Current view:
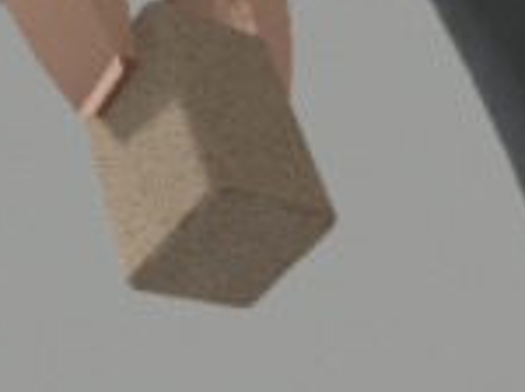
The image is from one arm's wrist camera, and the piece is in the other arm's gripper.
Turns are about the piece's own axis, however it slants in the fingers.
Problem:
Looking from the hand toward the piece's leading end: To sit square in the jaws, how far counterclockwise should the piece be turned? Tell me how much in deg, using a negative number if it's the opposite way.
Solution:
-4
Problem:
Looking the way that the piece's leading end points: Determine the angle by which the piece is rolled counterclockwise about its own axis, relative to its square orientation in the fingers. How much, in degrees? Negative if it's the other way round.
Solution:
4
